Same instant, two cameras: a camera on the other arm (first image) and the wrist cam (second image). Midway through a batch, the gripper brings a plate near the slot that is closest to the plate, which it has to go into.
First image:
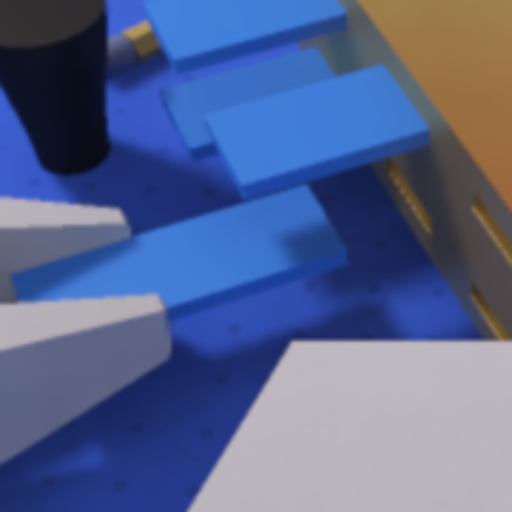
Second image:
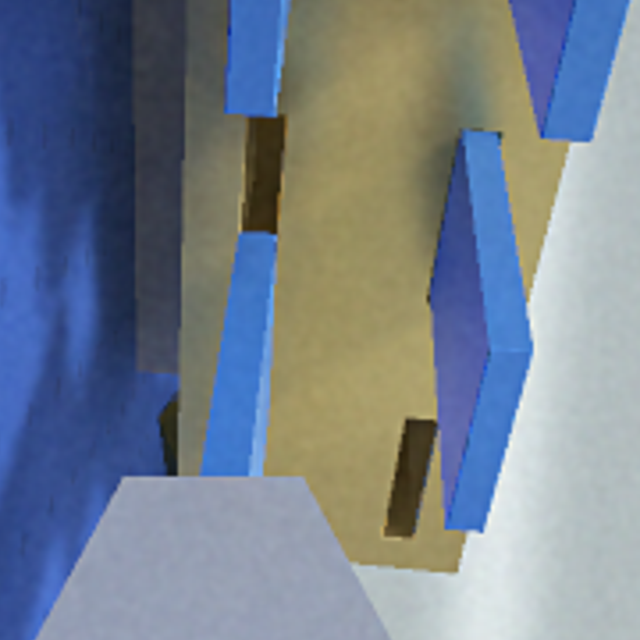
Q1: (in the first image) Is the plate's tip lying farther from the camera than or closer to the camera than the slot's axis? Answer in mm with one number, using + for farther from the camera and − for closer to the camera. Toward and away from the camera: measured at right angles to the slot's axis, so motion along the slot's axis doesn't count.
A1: -3

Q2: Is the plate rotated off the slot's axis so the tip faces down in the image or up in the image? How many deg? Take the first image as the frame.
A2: 0°

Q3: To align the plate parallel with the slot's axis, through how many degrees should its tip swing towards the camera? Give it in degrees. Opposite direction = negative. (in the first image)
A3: 0

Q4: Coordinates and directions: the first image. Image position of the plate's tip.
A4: (327,223)

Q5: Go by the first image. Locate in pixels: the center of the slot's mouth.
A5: (407,192)

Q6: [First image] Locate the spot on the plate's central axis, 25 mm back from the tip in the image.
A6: (230,253)

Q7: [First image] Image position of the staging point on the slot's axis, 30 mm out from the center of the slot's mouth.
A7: (295,227)

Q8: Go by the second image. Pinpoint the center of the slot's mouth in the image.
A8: (260,206)

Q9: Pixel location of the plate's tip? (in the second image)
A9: (255,323)

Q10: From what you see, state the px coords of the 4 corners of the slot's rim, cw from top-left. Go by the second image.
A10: (247,113), (286,116), (272,289), (237,285)

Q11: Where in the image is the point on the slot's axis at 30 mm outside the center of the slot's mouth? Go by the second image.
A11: (242,339)

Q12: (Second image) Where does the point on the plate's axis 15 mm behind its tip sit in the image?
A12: (245,402)

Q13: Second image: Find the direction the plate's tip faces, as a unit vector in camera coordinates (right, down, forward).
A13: [0.10, -0.65, 0.75]

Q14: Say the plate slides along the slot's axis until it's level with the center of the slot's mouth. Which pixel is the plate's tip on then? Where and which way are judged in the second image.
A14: (267,226)

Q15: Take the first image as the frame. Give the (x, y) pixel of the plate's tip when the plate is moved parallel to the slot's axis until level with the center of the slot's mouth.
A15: (412,196)

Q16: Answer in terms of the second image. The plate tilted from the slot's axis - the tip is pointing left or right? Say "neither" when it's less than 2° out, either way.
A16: neither
